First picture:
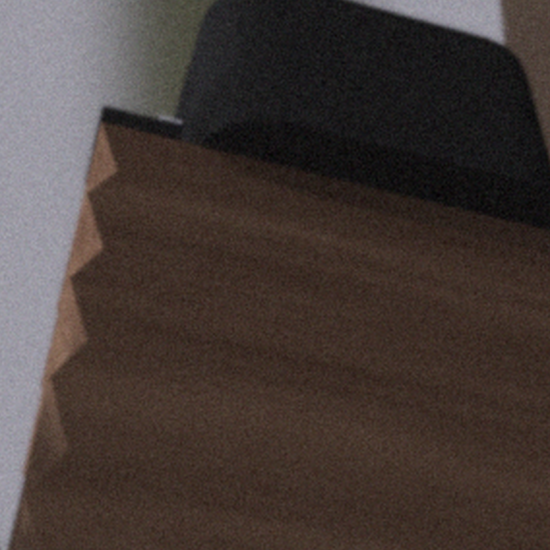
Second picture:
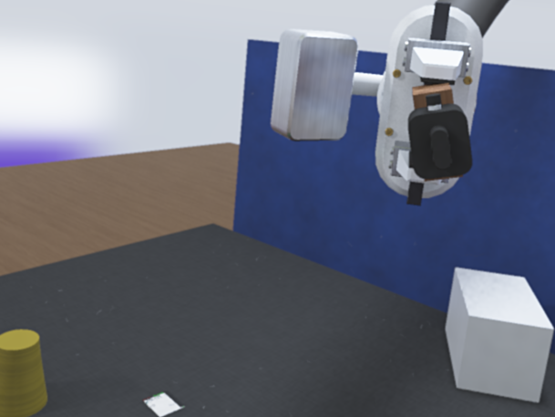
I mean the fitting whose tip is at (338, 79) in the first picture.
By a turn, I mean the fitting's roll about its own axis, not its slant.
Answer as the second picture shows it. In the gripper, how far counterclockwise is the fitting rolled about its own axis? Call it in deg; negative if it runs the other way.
15
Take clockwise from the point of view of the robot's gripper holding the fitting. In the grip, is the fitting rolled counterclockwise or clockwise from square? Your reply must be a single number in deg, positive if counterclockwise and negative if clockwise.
-15
